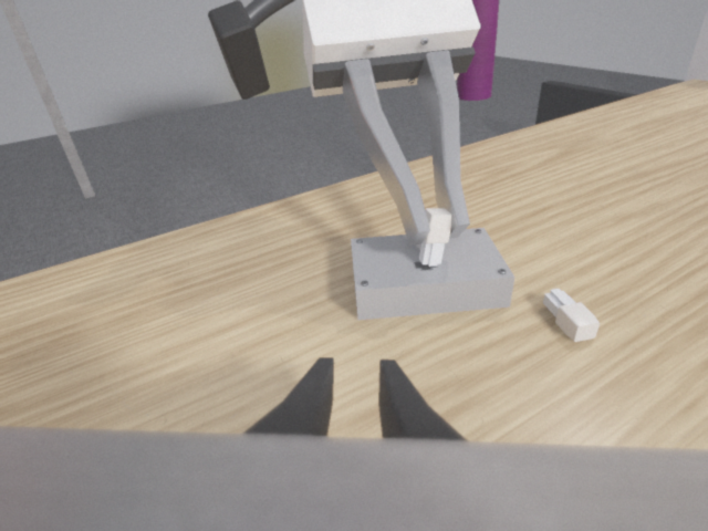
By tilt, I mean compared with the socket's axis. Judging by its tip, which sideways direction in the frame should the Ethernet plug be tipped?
Right

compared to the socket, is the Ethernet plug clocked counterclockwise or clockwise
counterclockwise

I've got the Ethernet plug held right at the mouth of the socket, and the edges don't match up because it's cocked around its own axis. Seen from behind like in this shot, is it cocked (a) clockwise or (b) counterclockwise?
b

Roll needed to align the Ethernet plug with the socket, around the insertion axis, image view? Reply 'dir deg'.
cw 9

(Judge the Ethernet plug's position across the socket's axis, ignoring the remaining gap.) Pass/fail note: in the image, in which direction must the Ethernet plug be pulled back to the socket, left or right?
Left

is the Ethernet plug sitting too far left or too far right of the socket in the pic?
too far right

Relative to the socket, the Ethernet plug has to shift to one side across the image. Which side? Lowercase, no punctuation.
left

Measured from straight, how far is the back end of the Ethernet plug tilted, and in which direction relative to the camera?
7°, away from the camera

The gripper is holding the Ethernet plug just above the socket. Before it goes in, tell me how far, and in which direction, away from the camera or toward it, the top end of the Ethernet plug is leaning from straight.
7 degrees, away from the camera
